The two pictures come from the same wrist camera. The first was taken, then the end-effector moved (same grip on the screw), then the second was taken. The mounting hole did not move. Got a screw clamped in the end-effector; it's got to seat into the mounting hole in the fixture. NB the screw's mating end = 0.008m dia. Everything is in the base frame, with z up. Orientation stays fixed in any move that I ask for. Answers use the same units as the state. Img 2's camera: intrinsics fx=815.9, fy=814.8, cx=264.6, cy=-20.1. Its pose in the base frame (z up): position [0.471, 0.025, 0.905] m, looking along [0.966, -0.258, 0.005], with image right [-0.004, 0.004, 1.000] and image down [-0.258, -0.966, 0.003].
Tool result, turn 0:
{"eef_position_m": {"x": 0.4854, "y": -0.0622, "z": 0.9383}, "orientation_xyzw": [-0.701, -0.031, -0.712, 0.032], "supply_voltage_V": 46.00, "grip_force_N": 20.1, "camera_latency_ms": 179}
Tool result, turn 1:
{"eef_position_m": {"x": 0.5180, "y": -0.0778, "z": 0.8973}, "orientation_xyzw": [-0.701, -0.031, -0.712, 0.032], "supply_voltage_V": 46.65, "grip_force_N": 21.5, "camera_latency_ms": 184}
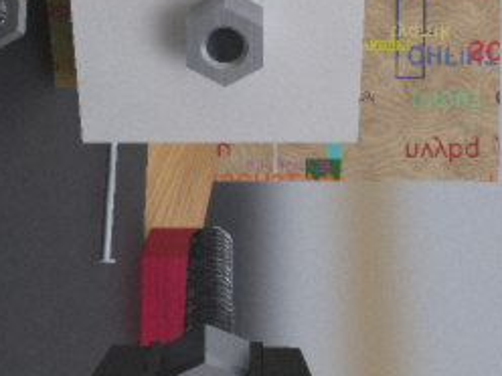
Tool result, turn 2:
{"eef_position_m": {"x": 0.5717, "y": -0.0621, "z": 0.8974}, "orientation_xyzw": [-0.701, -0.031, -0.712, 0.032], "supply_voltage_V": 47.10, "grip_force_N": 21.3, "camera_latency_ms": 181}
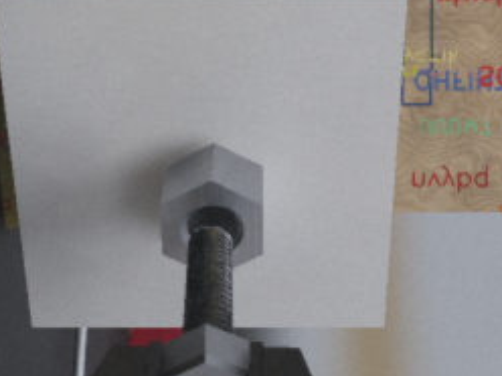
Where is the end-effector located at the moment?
{"x": 0.5717, "y": -0.0621, "z": 0.8974}
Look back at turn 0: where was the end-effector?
{"x": 0.4854, "y": -0.0622, "z": 0.9383}
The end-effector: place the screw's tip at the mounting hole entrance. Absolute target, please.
{"x": 0.5748, "y": -0.0616, "z": 0.8976}
